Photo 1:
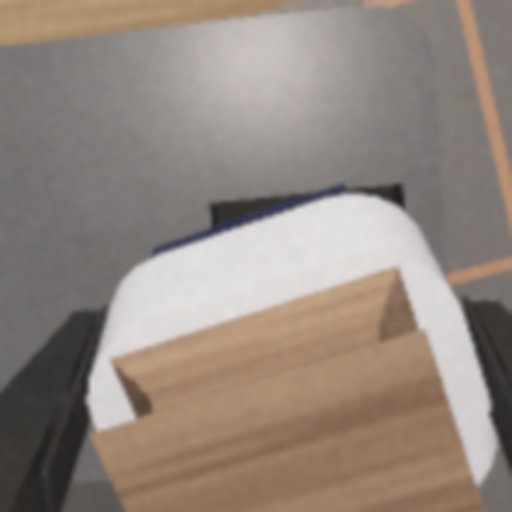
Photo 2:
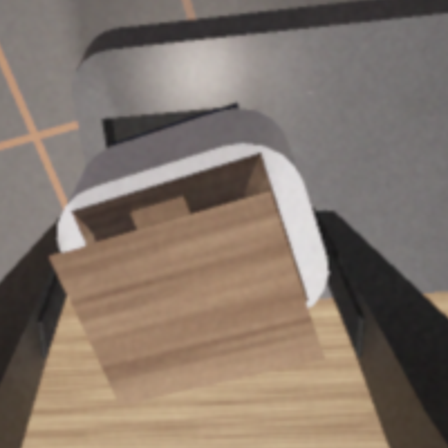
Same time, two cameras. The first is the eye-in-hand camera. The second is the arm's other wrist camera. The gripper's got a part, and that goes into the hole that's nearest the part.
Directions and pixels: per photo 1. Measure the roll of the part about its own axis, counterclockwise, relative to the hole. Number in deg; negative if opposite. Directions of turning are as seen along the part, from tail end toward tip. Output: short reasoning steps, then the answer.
Across its tip, its midline runs from (193, 326) to (367, 269)
Matched to the hole, that would run from (188, 307) to (371, 289)
So it's rolled about 14° counterclockwise
=> +14
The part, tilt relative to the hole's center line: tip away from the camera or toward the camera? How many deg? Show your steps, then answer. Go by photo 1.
Tip at (279, 298)
50 mm back along its center line: (301, 502)
If it were straight, that would be at (288, 449)
The difference has a component of 55.3 px away from the camera
At about 9.4 px/mm, that's 55.3 / 9.4 = 5.9 mm
Its tail end leans asin(5.9 / 50) = 7° that way, so its tip points toward the camera
=> 7 degrees toward
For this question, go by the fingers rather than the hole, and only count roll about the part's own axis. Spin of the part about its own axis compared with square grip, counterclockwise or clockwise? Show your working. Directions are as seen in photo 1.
Across its tip, its midline runs from (193, 326) to (367, 269)
Square in the fingers, that would run from (187, 301) to (372, 294)
So it's rolled about 17° counterclockwise
=> counterclockwise
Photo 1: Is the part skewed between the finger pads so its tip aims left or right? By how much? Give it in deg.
2 degrees left
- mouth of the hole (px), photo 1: (313, 285)
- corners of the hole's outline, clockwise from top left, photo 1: (208, 202), (403, 183), (415, 366), (229, 381)
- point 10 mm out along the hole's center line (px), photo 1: (317, 305)
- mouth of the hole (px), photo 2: (171, 169)
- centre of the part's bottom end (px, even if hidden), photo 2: (194, 178)
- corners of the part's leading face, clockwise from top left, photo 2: (116, 142), (234, 103), (271, 214), (158, 246)
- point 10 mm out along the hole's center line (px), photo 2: (170, 191)
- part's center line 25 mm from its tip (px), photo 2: (192, 230)
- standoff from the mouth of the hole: 5.1 mm
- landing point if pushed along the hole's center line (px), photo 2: (194, 168)
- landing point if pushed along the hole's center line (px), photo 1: (278, 288)
